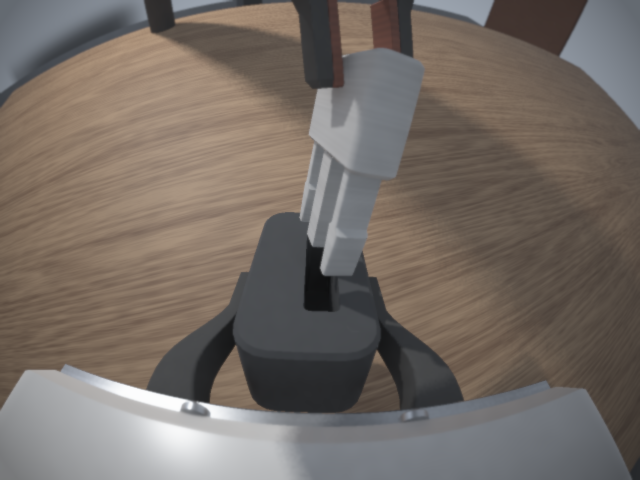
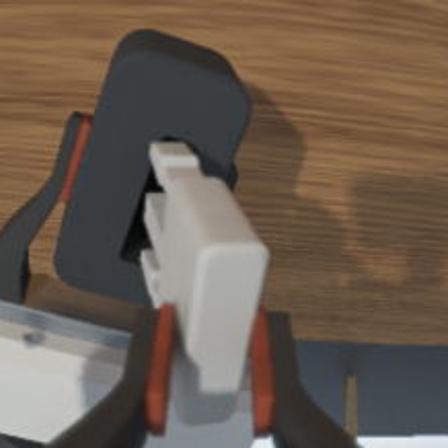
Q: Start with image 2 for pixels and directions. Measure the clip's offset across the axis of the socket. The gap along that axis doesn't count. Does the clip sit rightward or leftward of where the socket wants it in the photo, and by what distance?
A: Rightward, 1.3 mm
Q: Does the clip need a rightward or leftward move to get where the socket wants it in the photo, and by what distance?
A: Leftward, 1.3 mm
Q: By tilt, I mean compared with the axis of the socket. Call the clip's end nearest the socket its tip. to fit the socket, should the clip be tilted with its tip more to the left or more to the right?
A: right
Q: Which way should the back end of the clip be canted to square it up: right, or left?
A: It should be canted left.
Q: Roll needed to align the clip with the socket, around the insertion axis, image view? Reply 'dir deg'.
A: cw 14
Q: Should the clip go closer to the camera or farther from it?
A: Farther
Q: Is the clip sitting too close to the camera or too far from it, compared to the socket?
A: Too close
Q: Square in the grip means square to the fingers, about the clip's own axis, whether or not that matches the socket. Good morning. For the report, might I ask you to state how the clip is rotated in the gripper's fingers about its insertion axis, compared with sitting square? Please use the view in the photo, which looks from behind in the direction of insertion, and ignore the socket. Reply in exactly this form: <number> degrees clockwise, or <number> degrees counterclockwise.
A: 6 degrees clockwise
